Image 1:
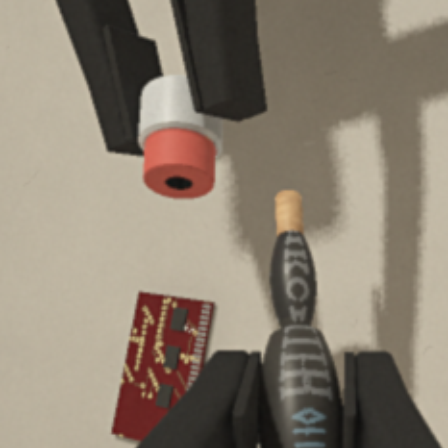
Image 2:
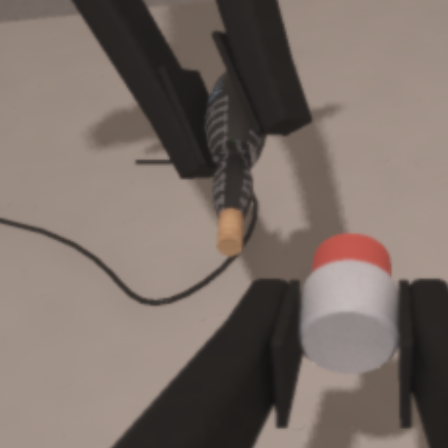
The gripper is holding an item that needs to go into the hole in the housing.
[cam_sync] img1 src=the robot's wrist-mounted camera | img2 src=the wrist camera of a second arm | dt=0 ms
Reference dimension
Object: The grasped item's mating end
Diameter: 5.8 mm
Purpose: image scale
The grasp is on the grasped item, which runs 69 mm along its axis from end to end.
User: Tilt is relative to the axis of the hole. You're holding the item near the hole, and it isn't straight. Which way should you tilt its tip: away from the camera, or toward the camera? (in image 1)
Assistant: toward
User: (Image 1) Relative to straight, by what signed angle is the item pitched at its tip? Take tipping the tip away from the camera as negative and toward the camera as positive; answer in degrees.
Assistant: -6°
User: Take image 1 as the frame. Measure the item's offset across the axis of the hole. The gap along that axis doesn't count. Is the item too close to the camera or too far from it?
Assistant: Too close
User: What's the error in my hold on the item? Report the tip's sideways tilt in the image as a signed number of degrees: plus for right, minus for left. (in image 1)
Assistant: -2°
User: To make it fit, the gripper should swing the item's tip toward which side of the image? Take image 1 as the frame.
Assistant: Right
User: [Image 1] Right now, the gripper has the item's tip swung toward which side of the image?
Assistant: Left
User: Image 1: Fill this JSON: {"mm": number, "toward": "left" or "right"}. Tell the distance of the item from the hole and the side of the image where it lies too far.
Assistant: {"mm": 25, "toward": "right"}
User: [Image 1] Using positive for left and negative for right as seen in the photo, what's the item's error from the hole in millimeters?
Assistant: -25 mm
